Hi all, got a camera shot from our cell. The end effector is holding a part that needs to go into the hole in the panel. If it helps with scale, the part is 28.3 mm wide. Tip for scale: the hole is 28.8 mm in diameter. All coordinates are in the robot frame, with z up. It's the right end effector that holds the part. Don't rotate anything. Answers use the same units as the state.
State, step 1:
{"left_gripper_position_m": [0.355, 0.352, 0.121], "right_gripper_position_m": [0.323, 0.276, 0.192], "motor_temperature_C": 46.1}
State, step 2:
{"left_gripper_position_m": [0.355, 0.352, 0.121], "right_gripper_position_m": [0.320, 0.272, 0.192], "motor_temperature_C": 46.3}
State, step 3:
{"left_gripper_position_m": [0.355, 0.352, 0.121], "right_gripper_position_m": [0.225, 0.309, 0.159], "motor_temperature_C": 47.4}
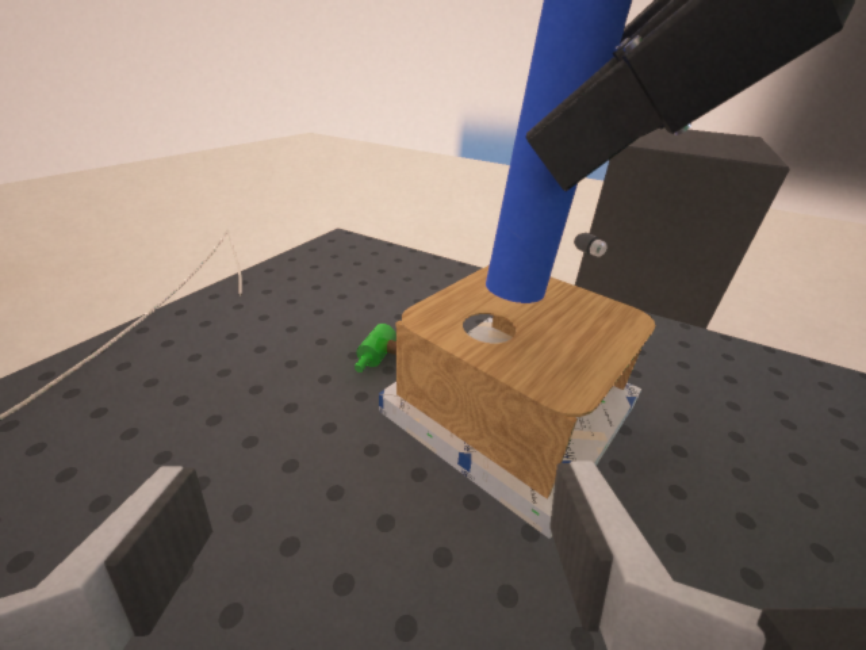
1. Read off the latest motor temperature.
47.4 C
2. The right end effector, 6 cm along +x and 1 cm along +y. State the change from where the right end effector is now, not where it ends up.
[0.060, 0.010, 0.000]
